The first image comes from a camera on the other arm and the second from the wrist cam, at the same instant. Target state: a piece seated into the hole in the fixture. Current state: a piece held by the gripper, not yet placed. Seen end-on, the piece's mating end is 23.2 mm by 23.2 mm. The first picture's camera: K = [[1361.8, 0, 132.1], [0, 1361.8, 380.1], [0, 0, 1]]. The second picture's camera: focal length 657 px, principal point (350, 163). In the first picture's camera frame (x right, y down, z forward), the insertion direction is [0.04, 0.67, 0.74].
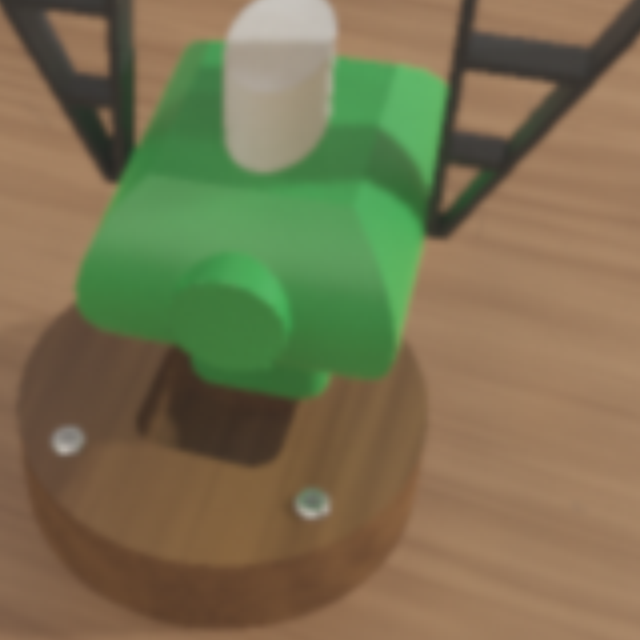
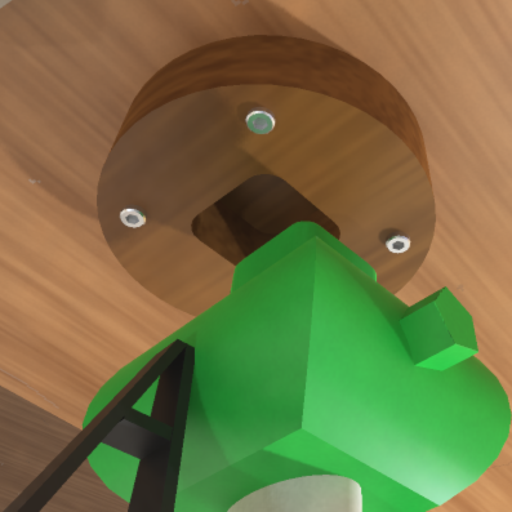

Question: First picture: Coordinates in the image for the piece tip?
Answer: (270, 344)

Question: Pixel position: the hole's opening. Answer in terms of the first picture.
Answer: (221, 400)

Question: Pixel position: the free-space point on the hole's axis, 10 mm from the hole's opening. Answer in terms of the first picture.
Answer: (222, 362)

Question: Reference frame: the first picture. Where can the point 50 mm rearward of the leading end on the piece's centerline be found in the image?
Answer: (278, 109)

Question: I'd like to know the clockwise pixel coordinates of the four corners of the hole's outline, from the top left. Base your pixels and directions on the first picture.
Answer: (174, 333), (312, 365), (273, 474), (126, 437)

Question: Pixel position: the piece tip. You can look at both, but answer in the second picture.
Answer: (305, 270)

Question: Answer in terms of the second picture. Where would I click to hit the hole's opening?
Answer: (266, 231)

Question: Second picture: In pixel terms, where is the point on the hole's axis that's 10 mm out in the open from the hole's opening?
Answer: (262, 264)

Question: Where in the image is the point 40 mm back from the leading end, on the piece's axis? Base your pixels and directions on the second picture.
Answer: (293, 453)

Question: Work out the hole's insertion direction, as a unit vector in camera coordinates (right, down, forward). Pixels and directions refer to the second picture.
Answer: [-0.01, -0.62, 0.78]

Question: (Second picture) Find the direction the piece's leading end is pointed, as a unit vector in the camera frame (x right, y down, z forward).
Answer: [-0.01, -0.61, 0.79]

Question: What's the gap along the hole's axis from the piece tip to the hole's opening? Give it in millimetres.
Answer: 10.4 mm

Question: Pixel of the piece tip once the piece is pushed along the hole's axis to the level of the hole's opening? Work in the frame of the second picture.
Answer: (307, 235)

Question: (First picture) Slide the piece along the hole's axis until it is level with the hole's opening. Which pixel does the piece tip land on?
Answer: (267, 384)

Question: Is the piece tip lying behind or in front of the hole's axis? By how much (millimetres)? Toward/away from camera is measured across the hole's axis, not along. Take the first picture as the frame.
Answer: behind, 4.2 mm

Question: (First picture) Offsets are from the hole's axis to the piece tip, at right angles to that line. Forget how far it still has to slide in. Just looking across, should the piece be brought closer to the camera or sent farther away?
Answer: closer

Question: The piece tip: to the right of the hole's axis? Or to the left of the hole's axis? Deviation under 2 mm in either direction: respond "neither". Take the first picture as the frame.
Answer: right

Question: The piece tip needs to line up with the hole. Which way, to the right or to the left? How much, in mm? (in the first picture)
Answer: left, 8.2 mm

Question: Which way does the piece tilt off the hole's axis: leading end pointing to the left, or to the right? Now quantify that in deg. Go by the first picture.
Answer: right, 1 degree

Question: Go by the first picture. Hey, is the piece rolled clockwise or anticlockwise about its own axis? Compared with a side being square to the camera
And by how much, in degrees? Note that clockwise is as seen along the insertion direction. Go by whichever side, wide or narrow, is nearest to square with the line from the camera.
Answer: clockwise, 12 degrees

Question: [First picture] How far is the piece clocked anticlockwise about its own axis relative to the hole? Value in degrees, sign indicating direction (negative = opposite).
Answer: 2
